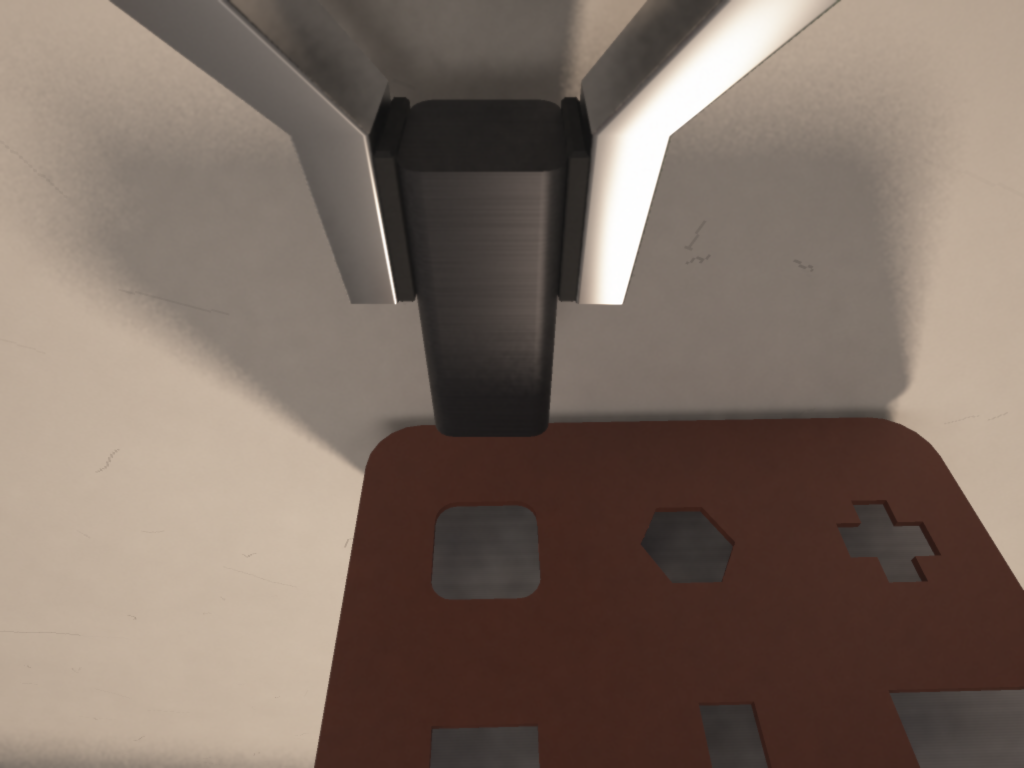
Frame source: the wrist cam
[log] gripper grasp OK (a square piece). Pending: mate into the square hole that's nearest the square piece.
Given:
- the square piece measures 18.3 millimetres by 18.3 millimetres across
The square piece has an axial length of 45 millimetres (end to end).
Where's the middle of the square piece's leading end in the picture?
(492, 393)
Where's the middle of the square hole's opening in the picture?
(486, 547)
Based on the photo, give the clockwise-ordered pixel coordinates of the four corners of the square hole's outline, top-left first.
(436, 502), (536, 500), (541, 597), (429, 600)
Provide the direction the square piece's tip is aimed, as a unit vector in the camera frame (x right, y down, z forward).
[0.00, 0.68, 0.73]
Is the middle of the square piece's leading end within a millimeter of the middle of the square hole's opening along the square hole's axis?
No
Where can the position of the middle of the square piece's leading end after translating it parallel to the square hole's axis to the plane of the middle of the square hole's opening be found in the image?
(496, 501)
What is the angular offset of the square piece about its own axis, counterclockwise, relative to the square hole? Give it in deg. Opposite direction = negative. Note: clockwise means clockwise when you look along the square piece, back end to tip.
-1.3
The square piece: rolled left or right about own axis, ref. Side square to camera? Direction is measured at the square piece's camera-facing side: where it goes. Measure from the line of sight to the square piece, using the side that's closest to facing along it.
Left
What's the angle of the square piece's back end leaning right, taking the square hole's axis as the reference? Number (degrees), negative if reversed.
0.0
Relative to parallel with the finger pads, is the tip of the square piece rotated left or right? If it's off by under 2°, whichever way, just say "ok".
ok
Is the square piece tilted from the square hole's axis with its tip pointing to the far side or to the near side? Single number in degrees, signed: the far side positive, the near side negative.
0.0
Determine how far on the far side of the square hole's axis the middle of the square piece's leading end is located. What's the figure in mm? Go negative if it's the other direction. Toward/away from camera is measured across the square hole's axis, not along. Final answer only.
10.3
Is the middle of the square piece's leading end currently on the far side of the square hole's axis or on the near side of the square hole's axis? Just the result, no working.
Far side
